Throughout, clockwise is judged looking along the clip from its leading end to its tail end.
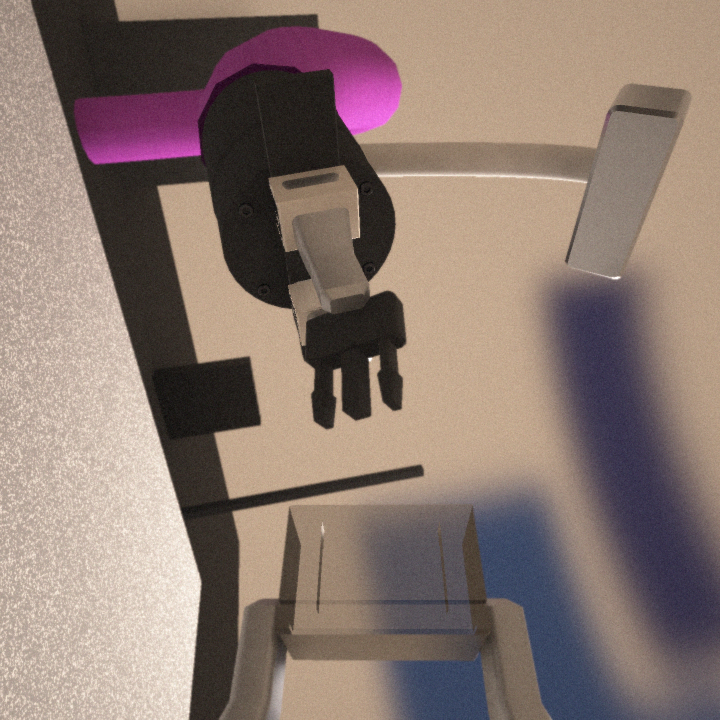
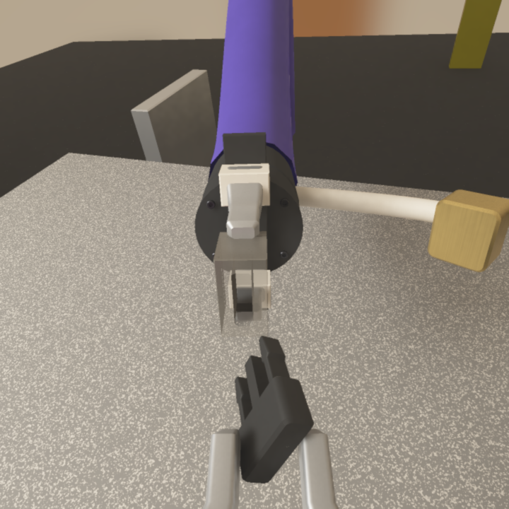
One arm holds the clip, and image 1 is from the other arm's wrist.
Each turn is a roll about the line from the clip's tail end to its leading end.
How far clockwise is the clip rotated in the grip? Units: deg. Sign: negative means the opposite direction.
-27
